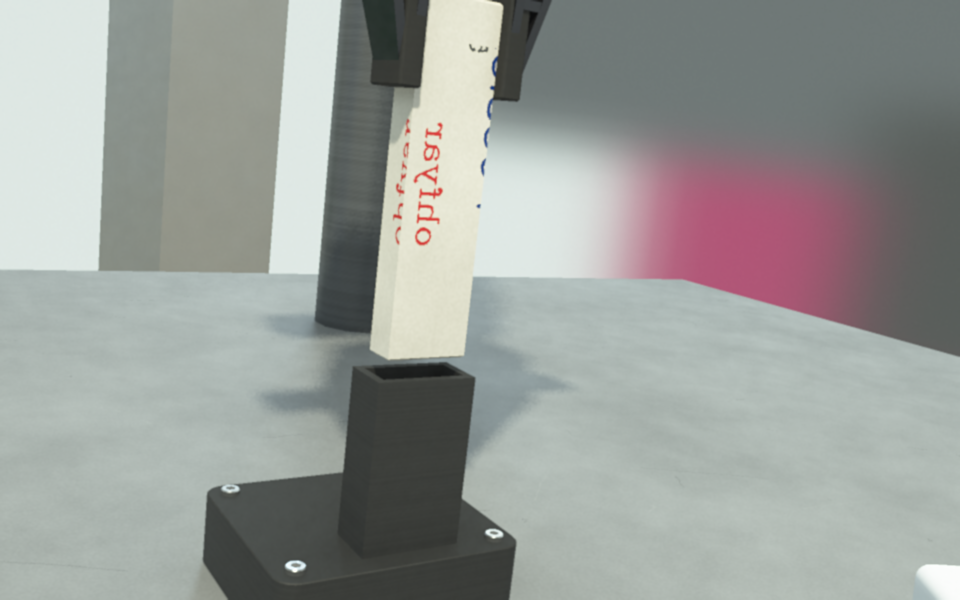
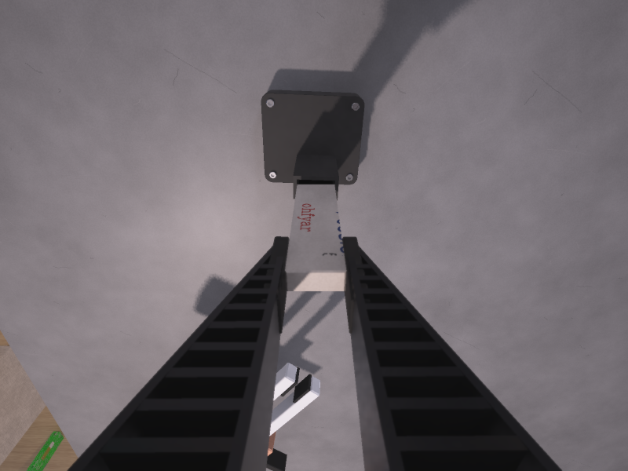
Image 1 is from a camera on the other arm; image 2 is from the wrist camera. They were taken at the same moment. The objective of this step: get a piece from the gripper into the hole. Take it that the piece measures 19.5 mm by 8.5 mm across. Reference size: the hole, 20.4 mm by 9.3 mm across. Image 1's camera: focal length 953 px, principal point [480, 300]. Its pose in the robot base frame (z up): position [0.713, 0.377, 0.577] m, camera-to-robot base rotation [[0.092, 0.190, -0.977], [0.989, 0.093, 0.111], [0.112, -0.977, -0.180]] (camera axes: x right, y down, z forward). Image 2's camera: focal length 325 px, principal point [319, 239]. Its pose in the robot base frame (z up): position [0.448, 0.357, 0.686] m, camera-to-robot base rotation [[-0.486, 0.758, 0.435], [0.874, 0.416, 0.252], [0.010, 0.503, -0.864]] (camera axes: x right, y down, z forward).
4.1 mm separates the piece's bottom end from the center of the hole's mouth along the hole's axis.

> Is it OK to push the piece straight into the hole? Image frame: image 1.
Yes. It's lined up and straight, so push it straight in.
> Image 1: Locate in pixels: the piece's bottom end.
[417, 354]
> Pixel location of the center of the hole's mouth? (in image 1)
[414, 371]
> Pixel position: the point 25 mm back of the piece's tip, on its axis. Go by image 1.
[428, 244]
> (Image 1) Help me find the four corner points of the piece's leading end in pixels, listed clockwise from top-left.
[373, 352], [443, 349], [460, 357], [388, 360]
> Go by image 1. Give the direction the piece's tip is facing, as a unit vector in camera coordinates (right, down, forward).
[-0.11, 0.98, 0.18]
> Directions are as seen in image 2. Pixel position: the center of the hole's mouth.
[315, 188]
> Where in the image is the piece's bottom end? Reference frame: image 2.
[315, 191]
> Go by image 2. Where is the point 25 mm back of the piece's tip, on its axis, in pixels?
[315, 211]
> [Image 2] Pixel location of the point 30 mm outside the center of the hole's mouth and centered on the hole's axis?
[315, 212]
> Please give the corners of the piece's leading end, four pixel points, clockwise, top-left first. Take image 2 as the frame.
[298, 184], [333, 185], [333, 198], [298, 198]
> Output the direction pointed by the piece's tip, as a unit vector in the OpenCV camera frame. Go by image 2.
[-0.01, -0.50, 0.86]
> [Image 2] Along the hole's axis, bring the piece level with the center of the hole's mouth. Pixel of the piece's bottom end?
[315, 188]
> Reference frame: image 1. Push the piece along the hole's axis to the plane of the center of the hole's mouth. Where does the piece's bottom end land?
[415, 372]
